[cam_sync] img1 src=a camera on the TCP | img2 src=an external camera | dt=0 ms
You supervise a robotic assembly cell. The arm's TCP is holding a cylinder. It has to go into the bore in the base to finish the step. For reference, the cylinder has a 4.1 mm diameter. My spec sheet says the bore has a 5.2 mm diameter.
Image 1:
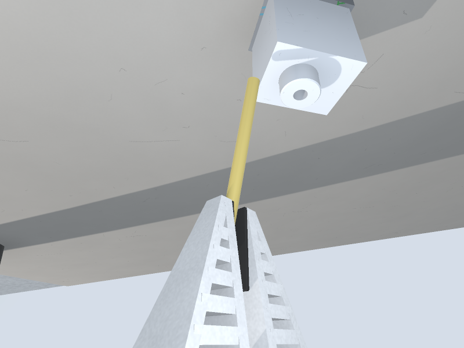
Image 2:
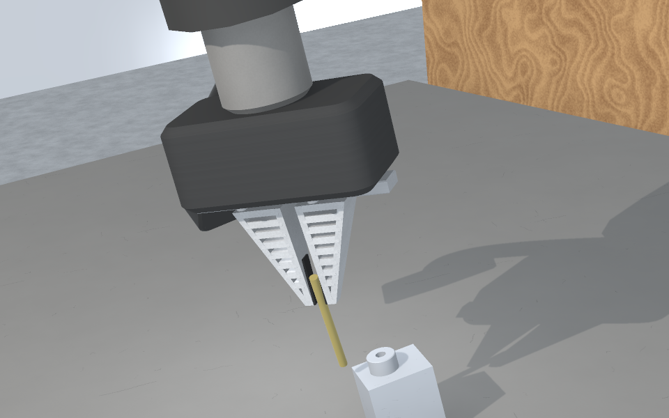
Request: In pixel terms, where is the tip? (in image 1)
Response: (253, 80)
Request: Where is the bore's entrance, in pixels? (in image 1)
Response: (300, 95)
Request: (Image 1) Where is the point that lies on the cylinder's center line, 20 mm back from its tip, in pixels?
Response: (244, 134)
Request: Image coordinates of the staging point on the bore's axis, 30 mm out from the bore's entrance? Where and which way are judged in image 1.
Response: (310, 165)
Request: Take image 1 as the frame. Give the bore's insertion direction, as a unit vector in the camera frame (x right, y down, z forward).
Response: [0.03, -0.86, 0.50]
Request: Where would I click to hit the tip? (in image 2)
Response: (343, 364)
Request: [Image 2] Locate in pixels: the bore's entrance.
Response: (380, 354)
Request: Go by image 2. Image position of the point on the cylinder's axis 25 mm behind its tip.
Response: (331, 328)
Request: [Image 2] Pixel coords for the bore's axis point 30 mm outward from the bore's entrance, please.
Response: (365, 300)
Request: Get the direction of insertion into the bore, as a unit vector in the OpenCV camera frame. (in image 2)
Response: [0.25, 0.90, 0.36]
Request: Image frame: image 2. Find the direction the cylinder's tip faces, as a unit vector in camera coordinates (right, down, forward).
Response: [0.23, 0.75, 0.62]
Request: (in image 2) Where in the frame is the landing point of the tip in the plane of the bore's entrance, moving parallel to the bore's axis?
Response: (343, 365)
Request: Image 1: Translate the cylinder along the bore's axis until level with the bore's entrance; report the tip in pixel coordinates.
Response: (253, 78)
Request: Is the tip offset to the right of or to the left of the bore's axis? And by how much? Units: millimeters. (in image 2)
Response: left, 18.6 mm
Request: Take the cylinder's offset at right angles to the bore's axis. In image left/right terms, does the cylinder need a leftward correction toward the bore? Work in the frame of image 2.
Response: No
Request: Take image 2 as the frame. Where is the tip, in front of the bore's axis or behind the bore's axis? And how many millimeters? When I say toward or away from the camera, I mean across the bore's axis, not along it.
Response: in front, 0.6 mm
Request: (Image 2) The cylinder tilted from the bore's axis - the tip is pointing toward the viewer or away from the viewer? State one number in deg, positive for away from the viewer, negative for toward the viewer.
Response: 18
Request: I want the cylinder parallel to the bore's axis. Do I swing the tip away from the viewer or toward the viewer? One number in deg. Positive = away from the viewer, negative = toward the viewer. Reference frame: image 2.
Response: -18
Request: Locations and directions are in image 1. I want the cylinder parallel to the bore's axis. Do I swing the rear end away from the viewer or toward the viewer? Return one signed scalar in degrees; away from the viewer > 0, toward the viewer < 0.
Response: -14
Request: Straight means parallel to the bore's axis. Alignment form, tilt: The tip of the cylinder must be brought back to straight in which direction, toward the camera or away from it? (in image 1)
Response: The tip must be brought back 14° away from the camera.
